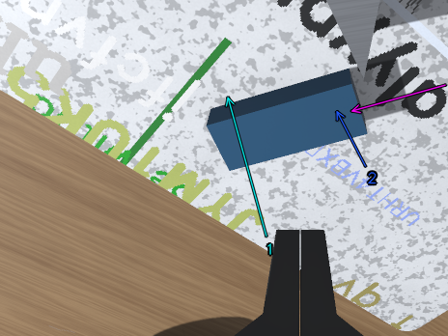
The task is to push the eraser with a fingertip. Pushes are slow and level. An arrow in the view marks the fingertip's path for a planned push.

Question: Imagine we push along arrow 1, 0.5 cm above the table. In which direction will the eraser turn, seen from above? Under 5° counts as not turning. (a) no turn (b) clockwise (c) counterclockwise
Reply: b
